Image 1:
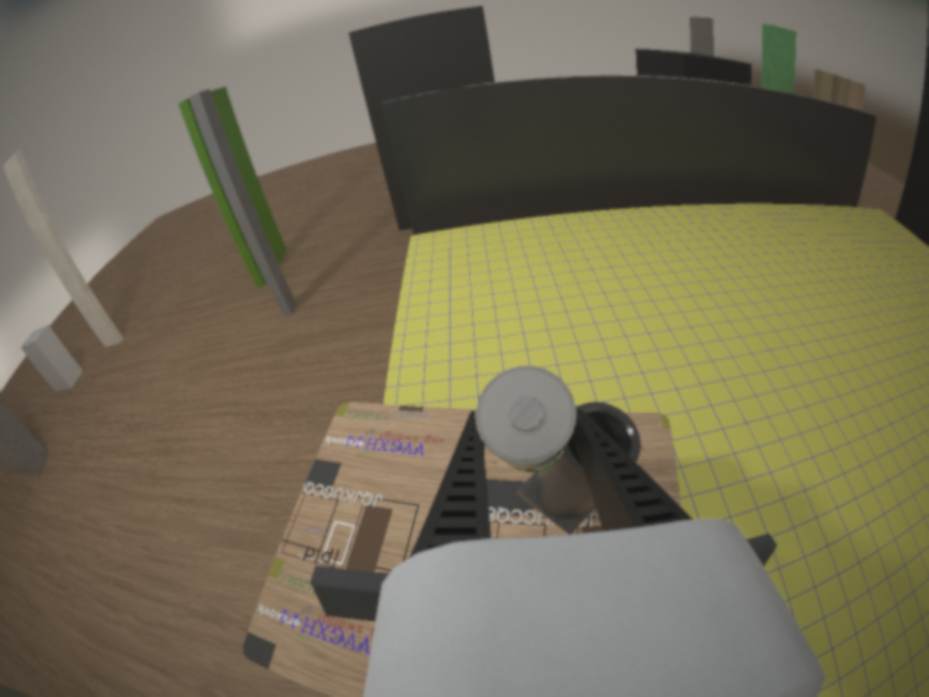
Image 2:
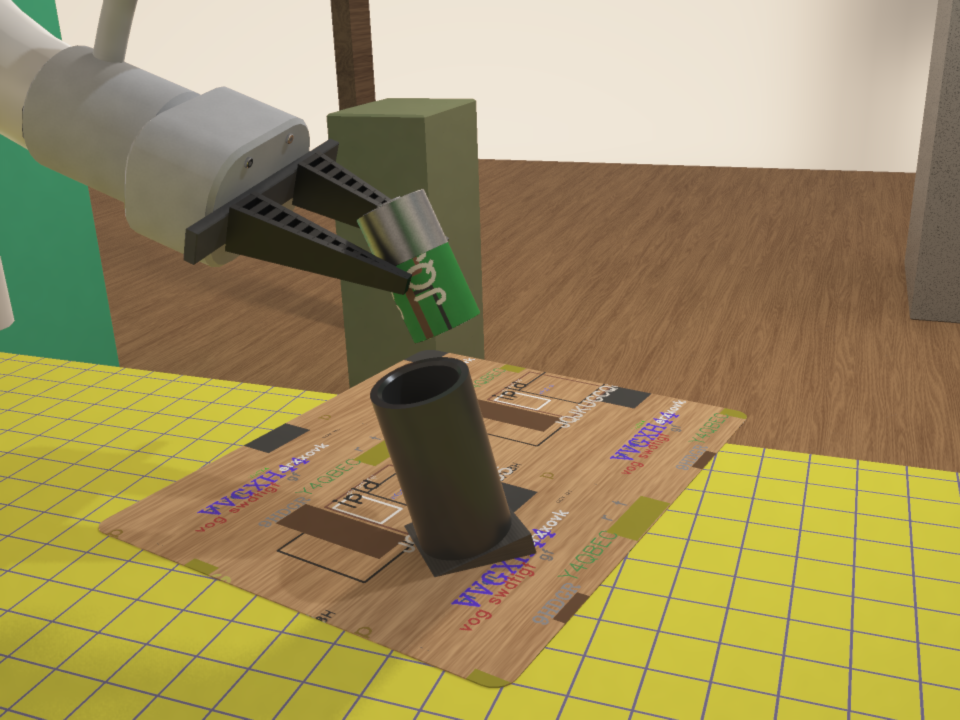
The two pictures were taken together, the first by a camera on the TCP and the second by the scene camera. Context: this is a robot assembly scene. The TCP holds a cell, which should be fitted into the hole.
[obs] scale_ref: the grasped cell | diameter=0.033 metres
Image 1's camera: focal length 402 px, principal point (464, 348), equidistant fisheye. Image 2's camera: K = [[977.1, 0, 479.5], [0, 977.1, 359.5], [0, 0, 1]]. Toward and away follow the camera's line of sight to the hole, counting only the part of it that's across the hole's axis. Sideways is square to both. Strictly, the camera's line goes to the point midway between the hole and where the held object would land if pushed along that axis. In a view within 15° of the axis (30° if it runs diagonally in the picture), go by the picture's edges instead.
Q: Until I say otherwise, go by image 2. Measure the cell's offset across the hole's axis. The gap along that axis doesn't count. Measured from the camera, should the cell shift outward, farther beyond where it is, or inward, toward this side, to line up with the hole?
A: Inward
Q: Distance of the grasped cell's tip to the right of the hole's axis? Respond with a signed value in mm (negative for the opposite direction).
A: +18.7
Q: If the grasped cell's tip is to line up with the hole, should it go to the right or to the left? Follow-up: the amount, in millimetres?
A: left, 18.7 mm
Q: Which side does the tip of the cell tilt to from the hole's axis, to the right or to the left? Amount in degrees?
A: right, 8 degrees
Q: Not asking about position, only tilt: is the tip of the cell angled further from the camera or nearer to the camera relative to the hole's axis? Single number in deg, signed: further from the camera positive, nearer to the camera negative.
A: -19
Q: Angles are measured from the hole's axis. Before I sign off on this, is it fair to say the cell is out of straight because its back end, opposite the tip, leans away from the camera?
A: Yes
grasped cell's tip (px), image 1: (531, 437)
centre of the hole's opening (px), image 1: (601, 439)
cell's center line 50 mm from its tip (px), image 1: (527, 419)
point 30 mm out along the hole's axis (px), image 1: (620, 410)
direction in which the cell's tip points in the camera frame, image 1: [0.19, 0.34, 0.92]
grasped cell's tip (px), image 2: (447, 328)
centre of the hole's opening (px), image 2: (419, 381)
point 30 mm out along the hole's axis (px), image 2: (399, 319)
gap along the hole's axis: 6.7 mm
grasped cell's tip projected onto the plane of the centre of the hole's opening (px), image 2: (451, 341)
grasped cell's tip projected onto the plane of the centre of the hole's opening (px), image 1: (529, 443)
